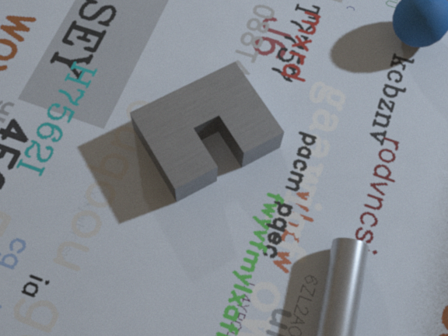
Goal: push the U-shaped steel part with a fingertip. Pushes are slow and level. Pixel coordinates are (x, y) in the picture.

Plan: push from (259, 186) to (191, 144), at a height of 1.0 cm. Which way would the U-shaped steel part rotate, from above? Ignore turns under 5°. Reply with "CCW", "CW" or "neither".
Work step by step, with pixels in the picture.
In the picture, it goes mostly left.
The center of mass is at (204, 128).
The push's line passes below the center of mass.
Pushing left, below the center of mass, turns it clockwise.
Answer: CW
